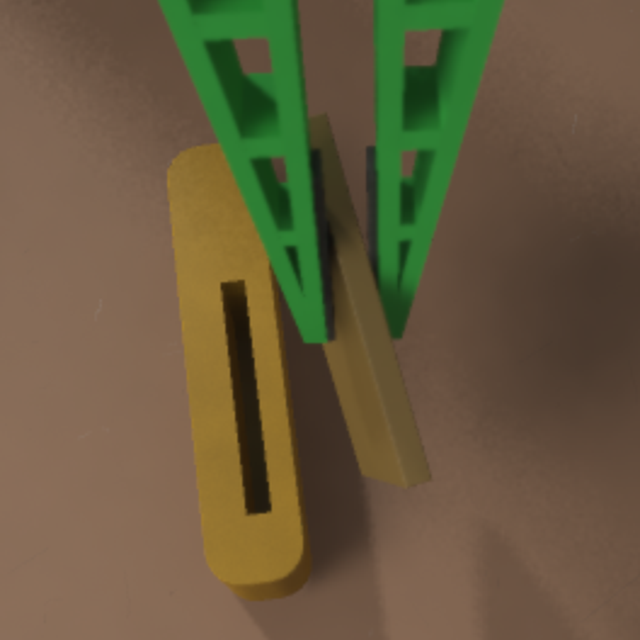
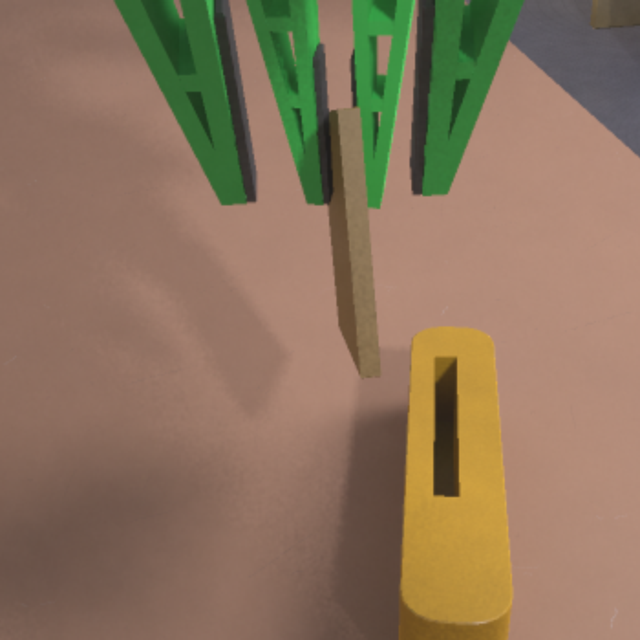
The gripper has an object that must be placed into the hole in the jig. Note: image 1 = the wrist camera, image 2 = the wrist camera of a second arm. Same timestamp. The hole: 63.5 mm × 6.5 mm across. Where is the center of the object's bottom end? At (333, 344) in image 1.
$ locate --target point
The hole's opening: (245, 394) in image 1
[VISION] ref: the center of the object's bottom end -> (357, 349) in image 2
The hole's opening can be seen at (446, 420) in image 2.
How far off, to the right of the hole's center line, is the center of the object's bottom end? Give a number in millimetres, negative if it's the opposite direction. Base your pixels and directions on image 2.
-24

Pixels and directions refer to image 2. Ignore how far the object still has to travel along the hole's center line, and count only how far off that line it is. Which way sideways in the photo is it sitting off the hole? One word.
left

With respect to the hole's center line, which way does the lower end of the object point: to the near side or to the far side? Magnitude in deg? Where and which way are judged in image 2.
Near side, 19°

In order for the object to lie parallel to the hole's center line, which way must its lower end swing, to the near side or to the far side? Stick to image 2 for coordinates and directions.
Far side

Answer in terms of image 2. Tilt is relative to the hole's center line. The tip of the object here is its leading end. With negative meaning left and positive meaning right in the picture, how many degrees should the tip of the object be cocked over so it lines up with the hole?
-5°

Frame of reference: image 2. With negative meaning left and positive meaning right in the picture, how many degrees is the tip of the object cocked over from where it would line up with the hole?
5°

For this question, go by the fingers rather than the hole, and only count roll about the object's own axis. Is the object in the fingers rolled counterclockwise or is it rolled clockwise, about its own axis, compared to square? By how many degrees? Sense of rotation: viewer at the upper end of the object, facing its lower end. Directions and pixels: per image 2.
Counterclockwise, 14°

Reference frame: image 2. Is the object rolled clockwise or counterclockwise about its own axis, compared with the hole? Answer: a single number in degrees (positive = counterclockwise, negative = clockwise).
10
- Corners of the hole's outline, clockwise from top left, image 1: (220, 282), (244, 279), (272, 512), (246, 515)
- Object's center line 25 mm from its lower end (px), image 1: (345, 330)
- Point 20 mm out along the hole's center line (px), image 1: (233, 362)
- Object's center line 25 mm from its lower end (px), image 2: (349, 252)
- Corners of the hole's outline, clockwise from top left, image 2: (434, 356), (456, 356), (459, 497), (433, 496)
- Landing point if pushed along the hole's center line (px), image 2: (358, 418)
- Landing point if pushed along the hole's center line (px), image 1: (336, 380)
